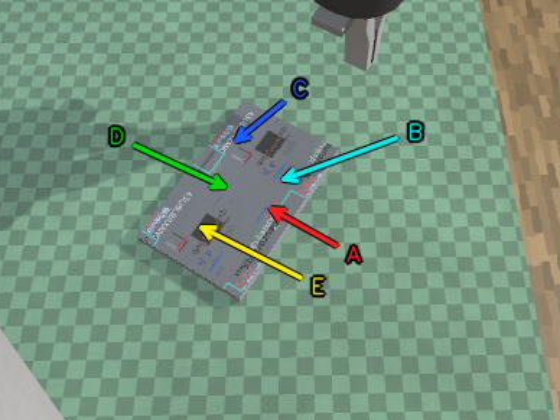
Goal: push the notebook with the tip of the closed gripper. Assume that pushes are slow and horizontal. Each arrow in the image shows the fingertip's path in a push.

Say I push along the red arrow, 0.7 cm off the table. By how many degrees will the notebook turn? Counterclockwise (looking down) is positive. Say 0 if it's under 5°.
0
